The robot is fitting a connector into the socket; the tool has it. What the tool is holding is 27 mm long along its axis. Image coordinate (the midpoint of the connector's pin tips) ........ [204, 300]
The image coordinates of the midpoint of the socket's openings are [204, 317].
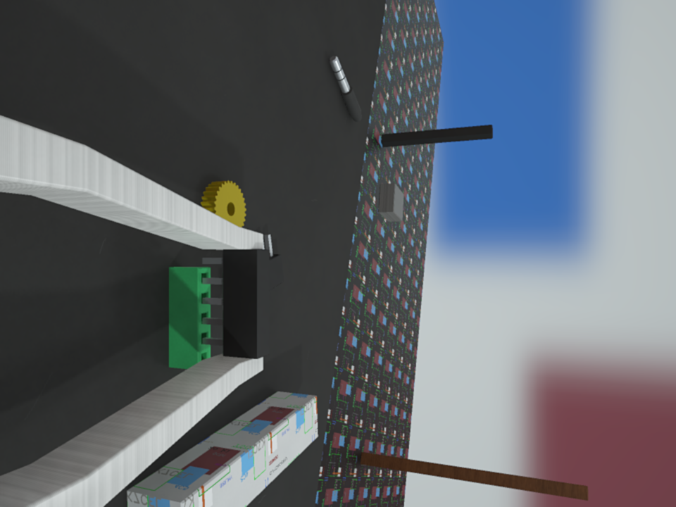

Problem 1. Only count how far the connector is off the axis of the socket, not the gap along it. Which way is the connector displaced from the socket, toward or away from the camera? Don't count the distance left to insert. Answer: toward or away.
toward
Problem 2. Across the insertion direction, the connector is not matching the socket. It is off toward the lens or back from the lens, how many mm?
Toward the lens, 1 mm.
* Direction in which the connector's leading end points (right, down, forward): [-0.93, 0.00, 0.37]
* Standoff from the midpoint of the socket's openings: 0 mm
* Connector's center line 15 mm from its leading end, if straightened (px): [236, 302]
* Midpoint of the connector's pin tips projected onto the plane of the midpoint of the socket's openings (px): [203, 300]
